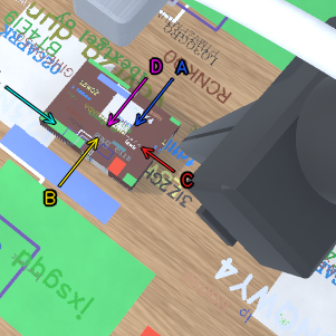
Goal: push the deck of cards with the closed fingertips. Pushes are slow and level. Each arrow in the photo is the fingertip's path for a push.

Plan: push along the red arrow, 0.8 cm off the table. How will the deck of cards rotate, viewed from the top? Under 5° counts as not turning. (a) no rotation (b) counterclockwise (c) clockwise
a
